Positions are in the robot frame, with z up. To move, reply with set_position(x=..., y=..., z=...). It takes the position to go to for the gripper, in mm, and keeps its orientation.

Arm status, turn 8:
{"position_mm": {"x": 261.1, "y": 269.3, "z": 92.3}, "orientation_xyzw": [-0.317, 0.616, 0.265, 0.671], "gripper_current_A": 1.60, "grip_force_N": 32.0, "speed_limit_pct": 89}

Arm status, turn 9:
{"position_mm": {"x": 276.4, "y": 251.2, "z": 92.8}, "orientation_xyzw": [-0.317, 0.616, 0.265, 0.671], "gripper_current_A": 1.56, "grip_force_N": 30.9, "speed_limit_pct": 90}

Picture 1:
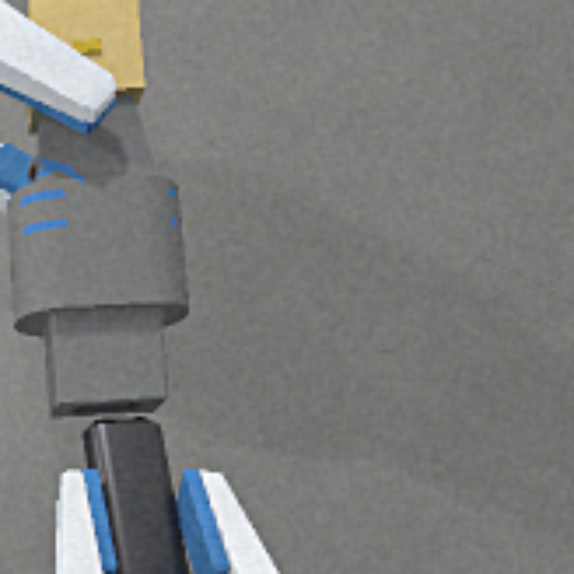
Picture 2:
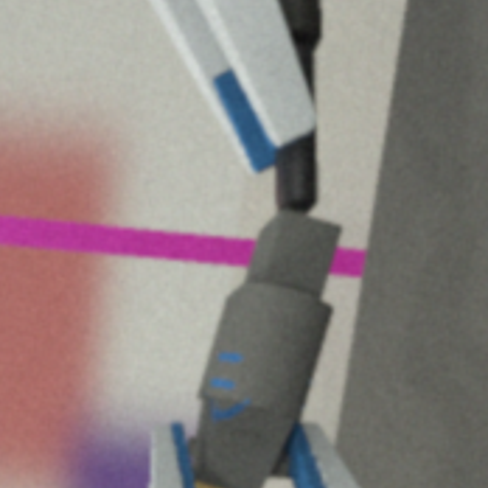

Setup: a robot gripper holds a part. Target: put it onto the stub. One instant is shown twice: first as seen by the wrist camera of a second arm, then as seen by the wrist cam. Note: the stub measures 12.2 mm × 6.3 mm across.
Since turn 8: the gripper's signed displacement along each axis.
{"x": 15.3, "y": -18.1, "z": 0.5}
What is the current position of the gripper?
{"x": 276.4, "y": 251.2, "z": 92.8}
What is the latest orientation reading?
[-0.317, 0.616, 0.265, 0.671]
